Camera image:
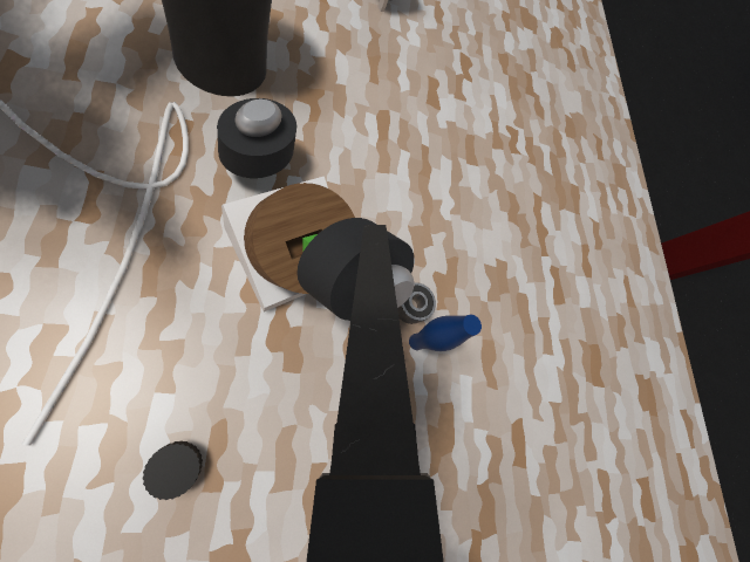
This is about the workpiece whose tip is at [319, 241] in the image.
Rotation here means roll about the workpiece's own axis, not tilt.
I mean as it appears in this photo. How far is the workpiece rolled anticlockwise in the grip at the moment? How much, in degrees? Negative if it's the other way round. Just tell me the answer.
-8
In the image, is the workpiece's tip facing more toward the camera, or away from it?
Away
